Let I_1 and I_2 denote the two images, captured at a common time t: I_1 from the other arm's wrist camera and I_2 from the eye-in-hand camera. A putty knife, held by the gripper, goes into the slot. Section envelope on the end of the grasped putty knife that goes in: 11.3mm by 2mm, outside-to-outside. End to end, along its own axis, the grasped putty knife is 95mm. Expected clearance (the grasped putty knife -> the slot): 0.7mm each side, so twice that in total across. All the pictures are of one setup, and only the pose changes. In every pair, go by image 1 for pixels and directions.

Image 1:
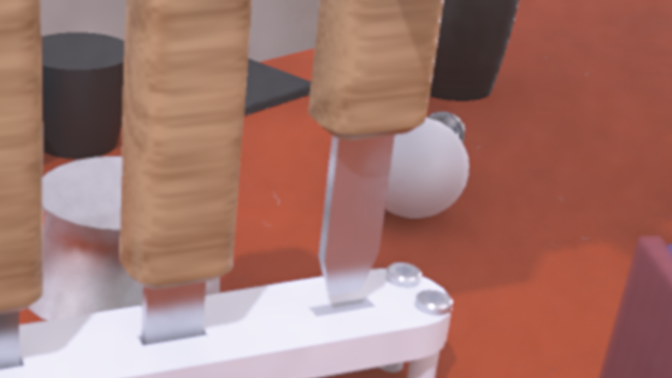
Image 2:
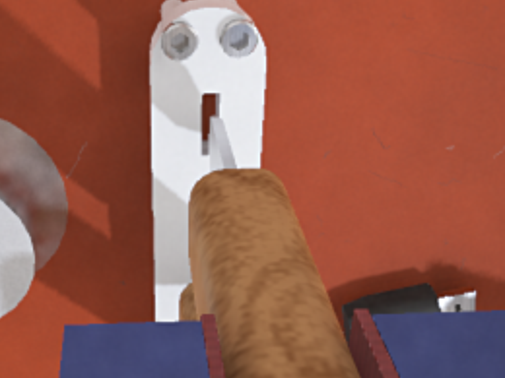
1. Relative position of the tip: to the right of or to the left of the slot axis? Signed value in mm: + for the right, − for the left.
0
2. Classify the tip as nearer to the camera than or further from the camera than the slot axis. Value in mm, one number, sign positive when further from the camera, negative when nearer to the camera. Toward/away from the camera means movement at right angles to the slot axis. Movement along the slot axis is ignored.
0
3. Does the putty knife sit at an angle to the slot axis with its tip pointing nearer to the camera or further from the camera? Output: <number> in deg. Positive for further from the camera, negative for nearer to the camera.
0
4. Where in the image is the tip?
(344, 291)
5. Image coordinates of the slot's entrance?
(342, 307)
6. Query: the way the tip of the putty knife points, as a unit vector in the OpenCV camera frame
[0.00, 0.90, 0.44]

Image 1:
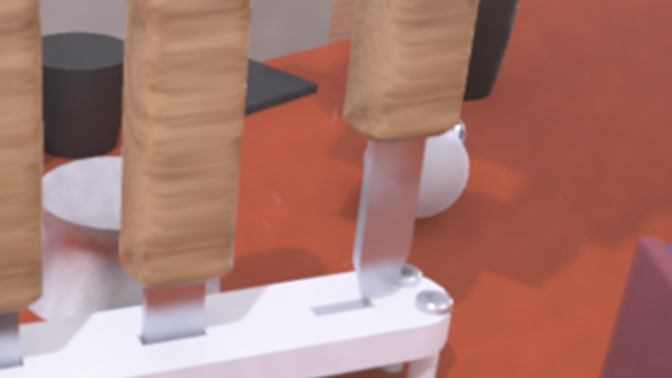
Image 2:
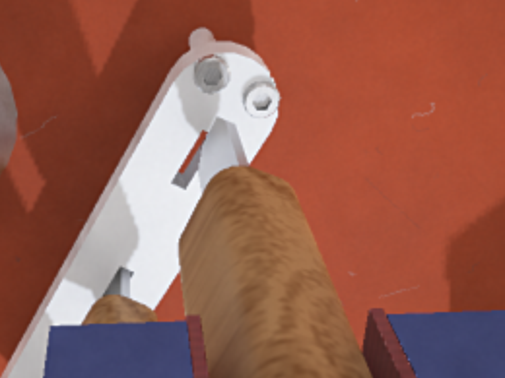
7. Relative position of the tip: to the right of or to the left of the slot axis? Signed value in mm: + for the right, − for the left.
6
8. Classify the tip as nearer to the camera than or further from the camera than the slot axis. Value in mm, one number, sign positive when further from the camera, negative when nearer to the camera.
4
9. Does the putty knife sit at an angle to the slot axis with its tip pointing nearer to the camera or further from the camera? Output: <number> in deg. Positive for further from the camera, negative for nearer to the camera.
0
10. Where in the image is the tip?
(376, 292)
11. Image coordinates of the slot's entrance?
(342, 307)
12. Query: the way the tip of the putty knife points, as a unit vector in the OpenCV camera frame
[0.00, 0.90, 0.44]

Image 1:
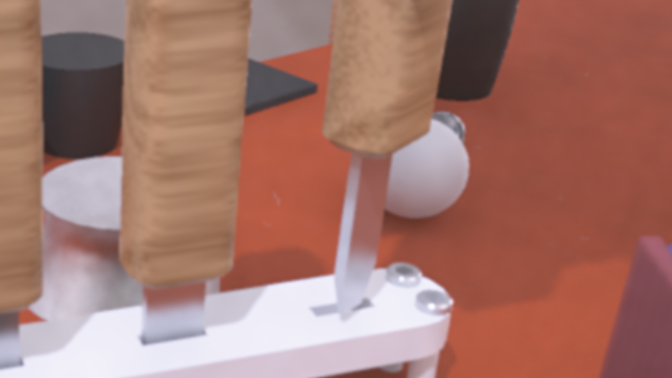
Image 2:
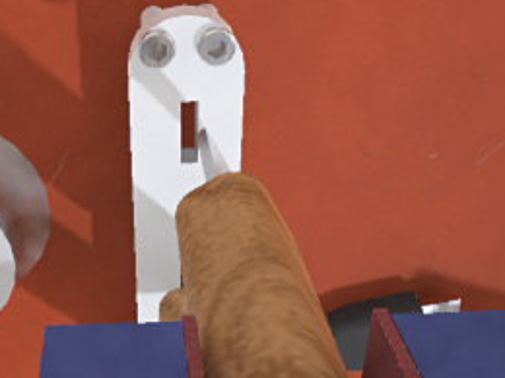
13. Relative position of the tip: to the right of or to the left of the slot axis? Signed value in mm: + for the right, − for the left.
1
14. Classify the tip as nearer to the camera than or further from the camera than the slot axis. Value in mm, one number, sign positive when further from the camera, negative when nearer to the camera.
-4
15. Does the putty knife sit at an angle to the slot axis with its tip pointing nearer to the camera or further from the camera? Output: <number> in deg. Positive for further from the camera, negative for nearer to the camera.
-1
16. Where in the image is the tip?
(349, 308)
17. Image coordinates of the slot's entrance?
(342, 307)
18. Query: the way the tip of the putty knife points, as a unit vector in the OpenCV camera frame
[-0.01, 0.90, 0.44]
